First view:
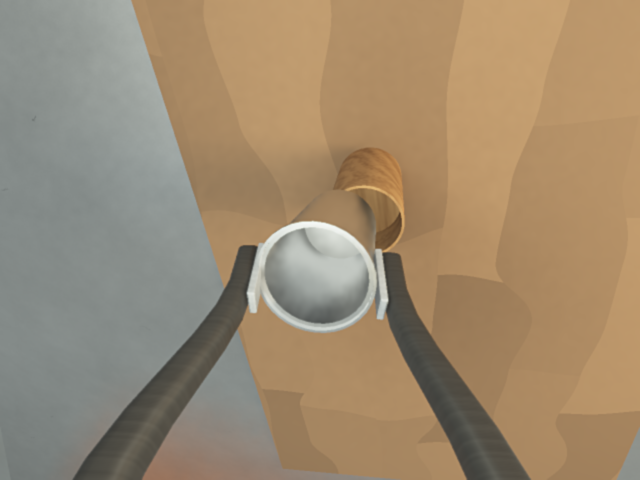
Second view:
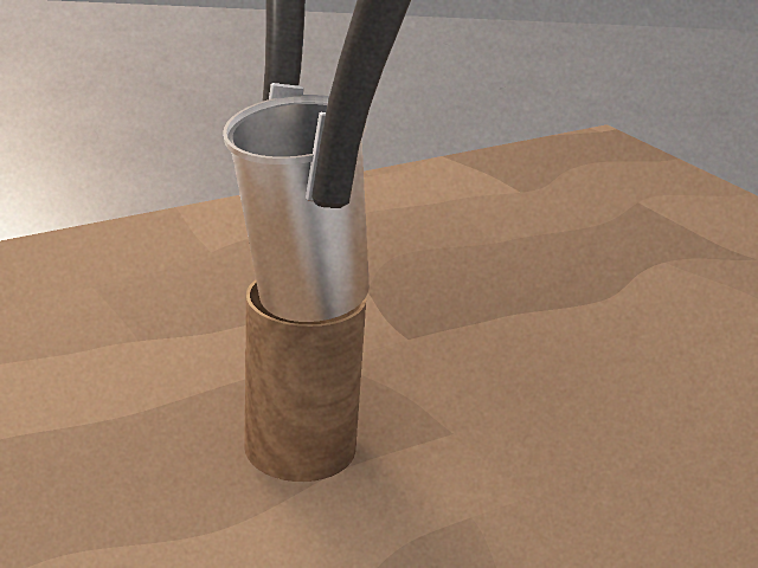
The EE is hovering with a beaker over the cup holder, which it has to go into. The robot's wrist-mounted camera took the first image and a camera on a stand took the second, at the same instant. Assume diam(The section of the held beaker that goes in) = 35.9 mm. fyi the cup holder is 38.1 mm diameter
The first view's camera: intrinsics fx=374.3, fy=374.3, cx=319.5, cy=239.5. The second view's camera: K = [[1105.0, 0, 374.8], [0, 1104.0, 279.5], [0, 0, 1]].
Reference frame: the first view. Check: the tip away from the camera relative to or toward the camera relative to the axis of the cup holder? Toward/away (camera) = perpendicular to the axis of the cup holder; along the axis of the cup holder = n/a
toward

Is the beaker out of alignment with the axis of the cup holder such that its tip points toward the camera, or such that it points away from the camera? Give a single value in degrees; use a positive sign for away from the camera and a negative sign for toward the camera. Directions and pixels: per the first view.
8.9

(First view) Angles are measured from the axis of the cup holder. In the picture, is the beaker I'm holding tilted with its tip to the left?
No

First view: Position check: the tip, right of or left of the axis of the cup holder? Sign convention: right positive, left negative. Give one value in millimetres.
-11.7

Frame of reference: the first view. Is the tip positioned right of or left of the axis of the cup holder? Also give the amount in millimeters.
11.7 mm left
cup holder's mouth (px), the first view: (363, 223)
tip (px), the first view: (339, 225)
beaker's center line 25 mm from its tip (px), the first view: (330, 244)
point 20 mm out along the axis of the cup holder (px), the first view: (360, 243)
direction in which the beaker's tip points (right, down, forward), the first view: [0.19, -0.35, 0.92]
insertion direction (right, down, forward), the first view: [0.16, -0.50, 0.85]
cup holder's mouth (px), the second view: (306, 295)
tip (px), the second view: (314, 289)
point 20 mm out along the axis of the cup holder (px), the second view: (308, 242)
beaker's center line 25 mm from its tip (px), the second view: (306, 223)
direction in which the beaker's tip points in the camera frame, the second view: [0.07, 0.83, 0.56]
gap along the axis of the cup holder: 8.9 mm
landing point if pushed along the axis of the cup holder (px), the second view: (313, 312)
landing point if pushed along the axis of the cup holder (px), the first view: (341, 217)
